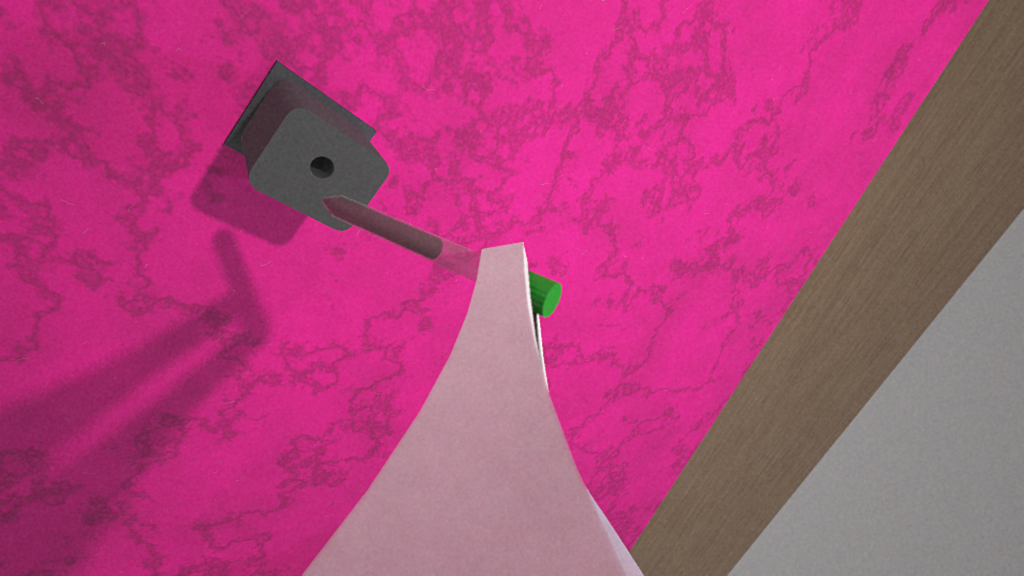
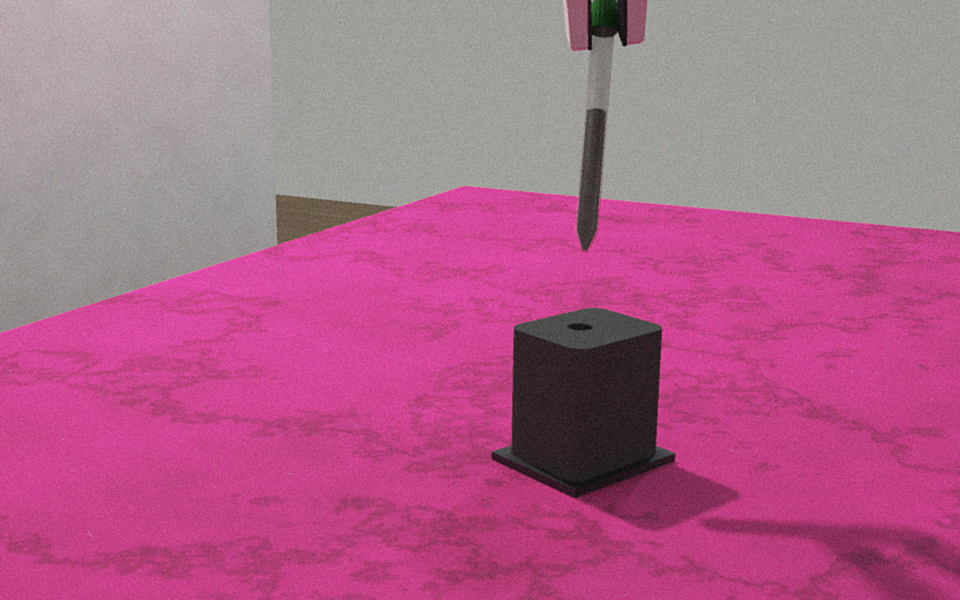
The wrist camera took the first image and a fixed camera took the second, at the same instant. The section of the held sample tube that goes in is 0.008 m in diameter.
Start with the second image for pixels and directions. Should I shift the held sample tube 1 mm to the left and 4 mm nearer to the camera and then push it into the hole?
Not yet. That move goes the wrong way. Swing the held sample tube's rear end 3° to the left and 29° nearer to the camera, pivoting on its tip. Move the held sample tube 1 mm to the left and 4 mm further from the camera. Then slide it straight in.
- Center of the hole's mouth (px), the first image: (322, 167)
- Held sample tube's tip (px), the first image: (324, 200)
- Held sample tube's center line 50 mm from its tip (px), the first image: (432, 247)
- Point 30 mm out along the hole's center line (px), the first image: (337, 198)
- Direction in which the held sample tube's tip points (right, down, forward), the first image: [-0.82, -0.37, 0.44]
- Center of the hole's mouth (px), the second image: (580, 326)
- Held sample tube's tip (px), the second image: (584, 252)
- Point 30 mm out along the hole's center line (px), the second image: (583, 242)
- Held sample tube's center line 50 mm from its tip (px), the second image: (596, 115)
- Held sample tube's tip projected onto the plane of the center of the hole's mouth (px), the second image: (582, 330)
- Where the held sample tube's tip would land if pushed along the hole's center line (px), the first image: (311, 171)
